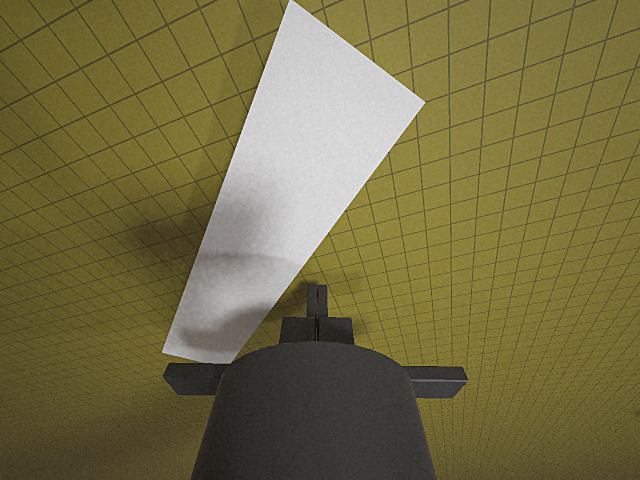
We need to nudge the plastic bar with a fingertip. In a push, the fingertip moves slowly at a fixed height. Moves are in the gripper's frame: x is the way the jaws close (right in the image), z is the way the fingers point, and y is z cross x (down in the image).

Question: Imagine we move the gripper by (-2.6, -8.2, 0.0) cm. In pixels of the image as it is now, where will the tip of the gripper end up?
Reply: (251, 149)

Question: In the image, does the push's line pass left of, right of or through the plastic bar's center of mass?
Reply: Right of it

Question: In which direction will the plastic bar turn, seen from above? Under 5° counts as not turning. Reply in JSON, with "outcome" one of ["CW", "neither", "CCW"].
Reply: {"outcome": "CCW"}
